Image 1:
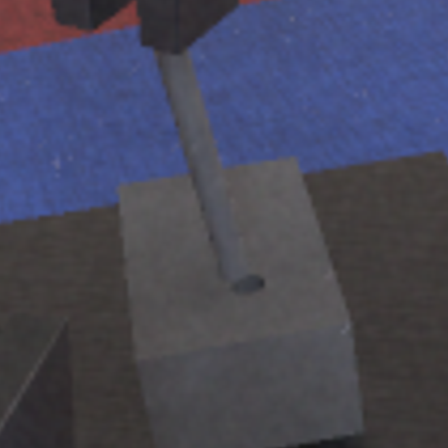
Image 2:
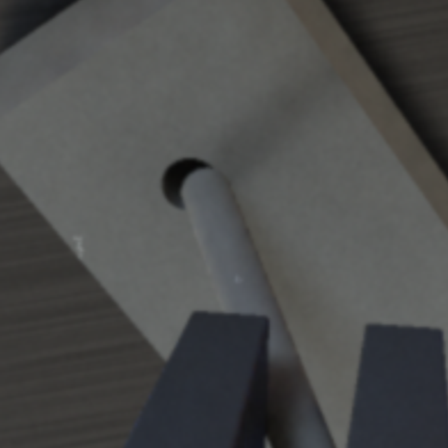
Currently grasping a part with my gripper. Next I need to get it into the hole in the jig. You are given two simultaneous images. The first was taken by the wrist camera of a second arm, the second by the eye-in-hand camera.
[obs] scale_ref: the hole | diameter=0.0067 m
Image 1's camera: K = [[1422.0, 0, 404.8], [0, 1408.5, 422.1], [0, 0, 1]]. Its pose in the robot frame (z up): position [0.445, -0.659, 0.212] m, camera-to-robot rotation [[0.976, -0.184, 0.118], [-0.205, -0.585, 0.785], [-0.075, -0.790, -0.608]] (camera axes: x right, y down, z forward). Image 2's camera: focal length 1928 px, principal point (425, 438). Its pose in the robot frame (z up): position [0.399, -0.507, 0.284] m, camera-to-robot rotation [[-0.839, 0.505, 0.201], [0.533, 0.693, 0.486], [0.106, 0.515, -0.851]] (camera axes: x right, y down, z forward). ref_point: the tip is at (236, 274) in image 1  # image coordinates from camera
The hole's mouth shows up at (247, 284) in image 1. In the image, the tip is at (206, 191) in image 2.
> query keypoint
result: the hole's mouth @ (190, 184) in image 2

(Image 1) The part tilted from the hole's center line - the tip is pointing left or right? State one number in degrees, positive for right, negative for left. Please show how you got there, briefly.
Tip at (236, 274)
30 mm back along its center line: (191, 119)
If it were straight, that would be at (210, 124)
The difference has a component of 18.4 px left
At about 5.9 px/mm, that's 18.4 / 5.9 = 3.1 mm
Its rear end leans asin(3.1 / 30) = 6° that way, so its tip points right
=> 6

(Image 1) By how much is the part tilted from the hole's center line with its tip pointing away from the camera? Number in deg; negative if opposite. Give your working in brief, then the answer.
If it were straight, the part would be seen about 59° from end-on
It's seen about 67° from end-on
Its rear end leans 67 - 59 = 8° away from the camera, so its tip points toward the camera
=> -8

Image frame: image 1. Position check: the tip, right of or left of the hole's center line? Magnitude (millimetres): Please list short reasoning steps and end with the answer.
Tip at (236, 274), hole at (247, 284)
Gap along the axis ≈ 1.9 mm
Pushed straight in, it lands at (238, 282)
Its miss has a component of 8.6 px left
Scale that way ≈ 5.5 px/mm
Offset = 8.6 / 5.5 = 1.6 mm
=> left, 1.6 mm

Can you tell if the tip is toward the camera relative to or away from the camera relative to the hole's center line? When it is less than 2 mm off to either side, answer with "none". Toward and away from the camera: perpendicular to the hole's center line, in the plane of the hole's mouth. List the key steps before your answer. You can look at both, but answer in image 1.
Image 1: tip at (236, 274), hole at (247, 284)
Image 2: tip at (206, 191), hole at (190, 184)
Let g be the gap along the axis, d the offset away from image 1's camera, and s the offset to the right in image 1
s ≈ -1.6 mm
In image 1 it looks 2.1 mm out along the axis: 0.86 g + 0.52 d = 2.1
In image 2 it looks 1.9 mm across the axis (right is positive): 0.56 d - 0.83 s = 1.9
Solving: g = 1.8 mm, d = 1.0 mm
=> none
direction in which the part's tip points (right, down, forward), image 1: [0.20, 0.84, 0.51]
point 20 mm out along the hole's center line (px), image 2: (190, 260)
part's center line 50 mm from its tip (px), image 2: (295, 426)
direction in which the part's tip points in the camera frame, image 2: [-0.26, -0.55, 0.80]
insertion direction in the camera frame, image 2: [-0.11, -0.51, 0.85]
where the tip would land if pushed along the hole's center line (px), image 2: (206, 184)
